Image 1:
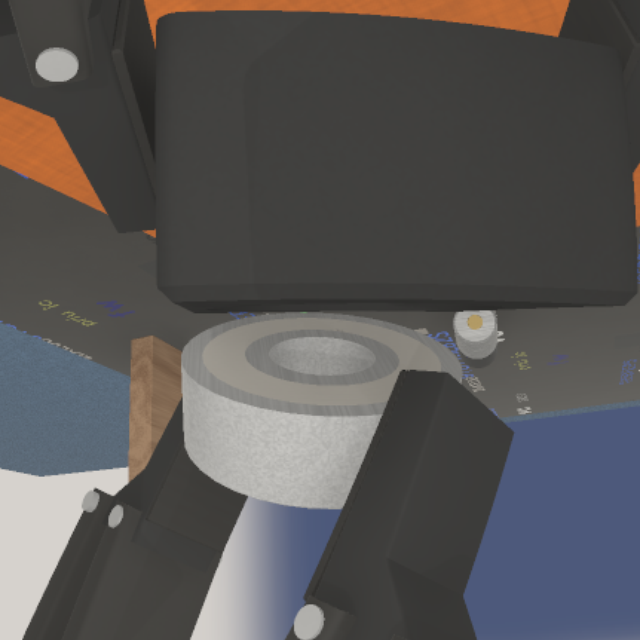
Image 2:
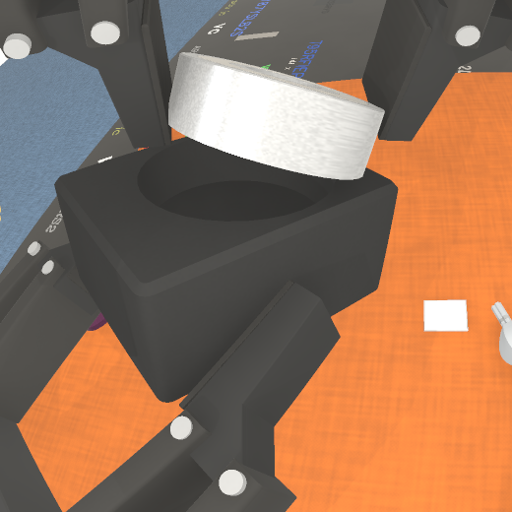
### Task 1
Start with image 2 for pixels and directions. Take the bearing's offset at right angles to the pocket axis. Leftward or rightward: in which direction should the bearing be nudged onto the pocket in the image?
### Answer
Leftward
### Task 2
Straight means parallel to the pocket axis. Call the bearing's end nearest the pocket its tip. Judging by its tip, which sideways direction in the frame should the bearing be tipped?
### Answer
Right
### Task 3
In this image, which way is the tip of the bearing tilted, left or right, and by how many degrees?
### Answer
Left, 16 degrees
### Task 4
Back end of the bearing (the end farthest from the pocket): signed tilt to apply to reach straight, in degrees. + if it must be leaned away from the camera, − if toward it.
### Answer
-11°
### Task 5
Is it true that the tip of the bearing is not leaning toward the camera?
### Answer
No
